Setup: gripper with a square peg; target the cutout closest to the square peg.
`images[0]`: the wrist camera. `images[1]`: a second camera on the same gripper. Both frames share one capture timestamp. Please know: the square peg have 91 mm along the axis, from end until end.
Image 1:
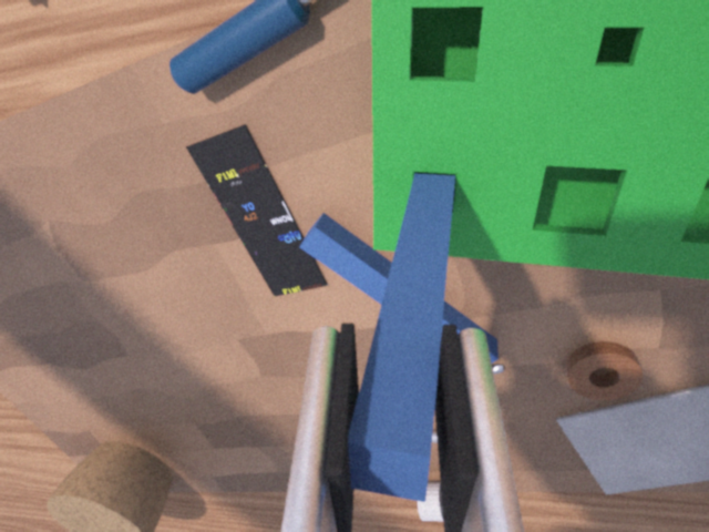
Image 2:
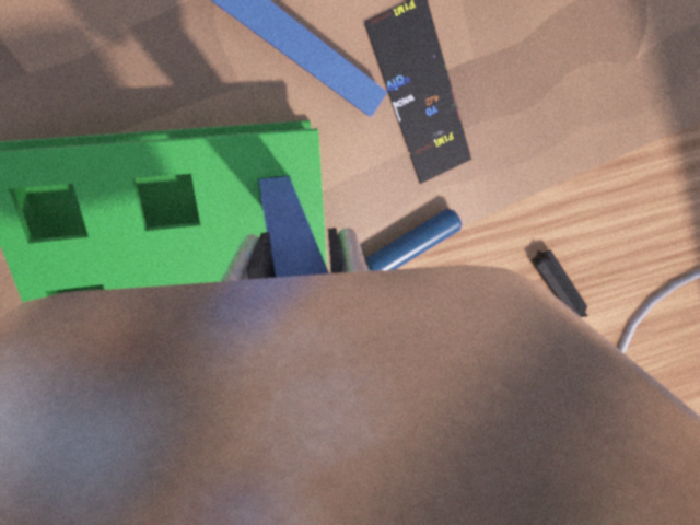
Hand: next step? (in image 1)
It's lined up and straight, so push it straight in.
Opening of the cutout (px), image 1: (433, 192)
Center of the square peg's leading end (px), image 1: (433, 192)
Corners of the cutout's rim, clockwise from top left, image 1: (414, 172), (455, 174), (452, 211), (412, 208)
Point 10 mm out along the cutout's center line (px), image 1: (430, 208)
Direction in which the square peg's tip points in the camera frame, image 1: [0.20, -0.57, 0.79]
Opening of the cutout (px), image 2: (275, 192)
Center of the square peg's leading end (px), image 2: (275, 192)
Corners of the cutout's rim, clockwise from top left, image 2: (258, 178), (290, 175), (292, 205), (262, 208)
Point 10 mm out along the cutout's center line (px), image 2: (278, 200)
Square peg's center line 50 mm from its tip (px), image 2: (289, 240)
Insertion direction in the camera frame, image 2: [-0.22, -0.42, 0.88]
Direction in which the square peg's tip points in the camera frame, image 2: [-0.22, -0.42, 0.88]
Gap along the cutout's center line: 0.2 mm
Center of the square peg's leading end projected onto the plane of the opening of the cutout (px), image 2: (275, 192)
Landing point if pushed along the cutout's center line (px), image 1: (433, 192)
